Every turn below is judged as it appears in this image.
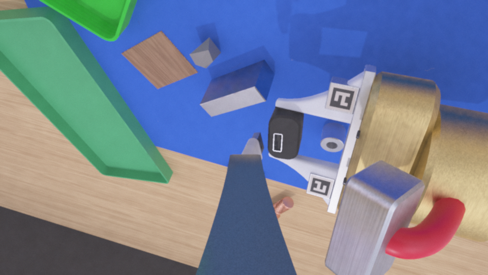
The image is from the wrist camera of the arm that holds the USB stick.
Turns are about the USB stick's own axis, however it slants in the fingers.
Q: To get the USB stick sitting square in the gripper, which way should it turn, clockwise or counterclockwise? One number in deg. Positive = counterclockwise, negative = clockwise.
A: -14
